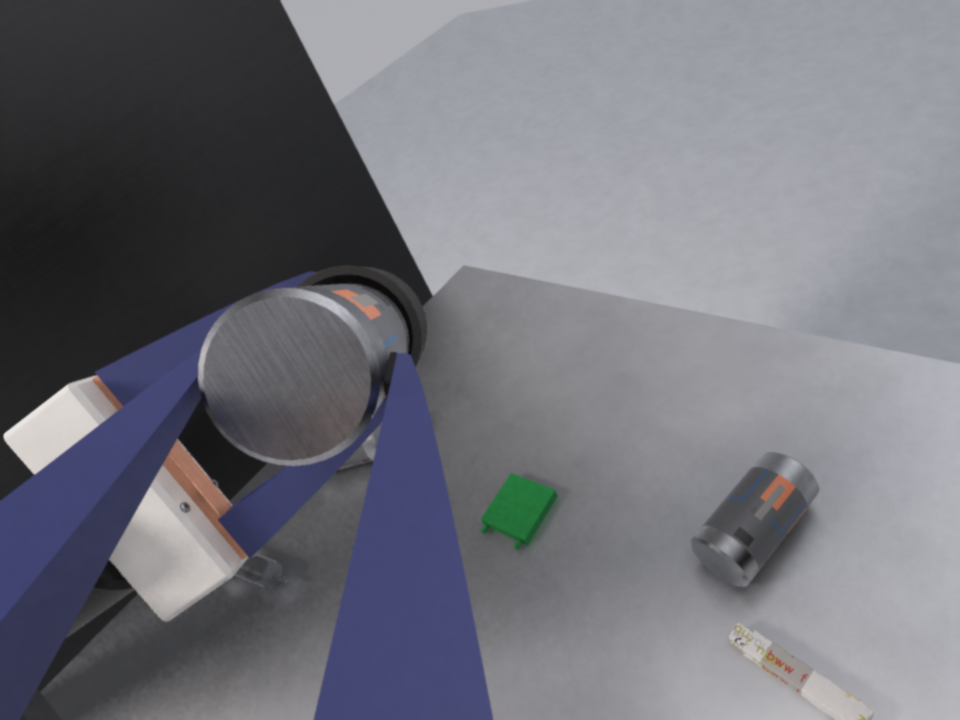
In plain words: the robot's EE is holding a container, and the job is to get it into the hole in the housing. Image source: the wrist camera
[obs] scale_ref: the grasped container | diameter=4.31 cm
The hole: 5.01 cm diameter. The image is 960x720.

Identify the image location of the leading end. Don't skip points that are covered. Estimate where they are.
(352, 340)
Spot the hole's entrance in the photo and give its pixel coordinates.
(349, 338)
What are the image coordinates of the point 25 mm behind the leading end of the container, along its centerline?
(339, 348)
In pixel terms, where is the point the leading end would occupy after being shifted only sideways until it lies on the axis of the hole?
(345, 340)
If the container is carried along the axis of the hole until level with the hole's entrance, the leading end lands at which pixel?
(355, 338)
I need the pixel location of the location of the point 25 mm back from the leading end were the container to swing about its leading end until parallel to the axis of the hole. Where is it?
(339, 348)
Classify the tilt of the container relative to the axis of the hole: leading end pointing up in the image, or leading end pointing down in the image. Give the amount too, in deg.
0°
